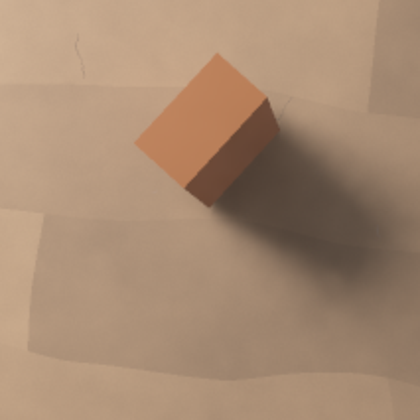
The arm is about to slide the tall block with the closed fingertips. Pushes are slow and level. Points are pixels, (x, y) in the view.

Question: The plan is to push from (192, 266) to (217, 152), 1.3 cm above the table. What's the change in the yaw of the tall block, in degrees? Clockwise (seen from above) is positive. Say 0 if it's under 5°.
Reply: 0
